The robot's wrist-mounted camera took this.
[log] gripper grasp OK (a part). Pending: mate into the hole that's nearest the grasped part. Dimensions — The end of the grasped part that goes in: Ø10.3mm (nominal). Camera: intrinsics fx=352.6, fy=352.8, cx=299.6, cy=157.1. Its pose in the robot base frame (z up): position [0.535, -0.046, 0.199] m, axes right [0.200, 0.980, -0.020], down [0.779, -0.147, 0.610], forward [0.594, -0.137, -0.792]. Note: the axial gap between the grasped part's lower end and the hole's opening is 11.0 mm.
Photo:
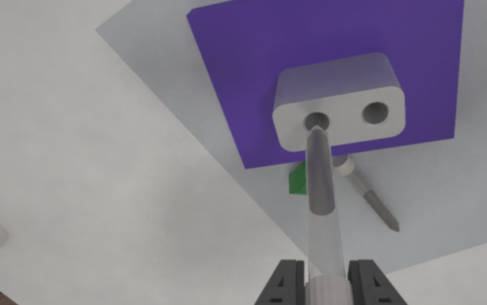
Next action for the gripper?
Move the part 5 mm away from the camera. Then slide it straight in.

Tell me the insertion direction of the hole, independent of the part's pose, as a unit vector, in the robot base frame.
[0.00, 0.00, -1.00]

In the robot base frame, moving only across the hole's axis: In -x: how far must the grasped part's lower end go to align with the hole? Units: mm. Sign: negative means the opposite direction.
-5

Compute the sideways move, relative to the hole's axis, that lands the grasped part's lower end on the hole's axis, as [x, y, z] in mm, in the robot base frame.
[5.1, -0.5, 0.0]

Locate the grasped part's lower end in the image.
(316, 127)

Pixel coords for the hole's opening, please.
(317, 124)

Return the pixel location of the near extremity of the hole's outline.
(316, 113)

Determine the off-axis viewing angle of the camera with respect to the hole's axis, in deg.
32°

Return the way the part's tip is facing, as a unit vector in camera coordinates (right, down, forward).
[0.00, -0.61, 0.79]

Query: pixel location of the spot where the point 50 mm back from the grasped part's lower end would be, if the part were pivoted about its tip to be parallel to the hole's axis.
(319, 207)

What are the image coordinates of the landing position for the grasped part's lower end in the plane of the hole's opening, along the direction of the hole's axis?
(316, 115)
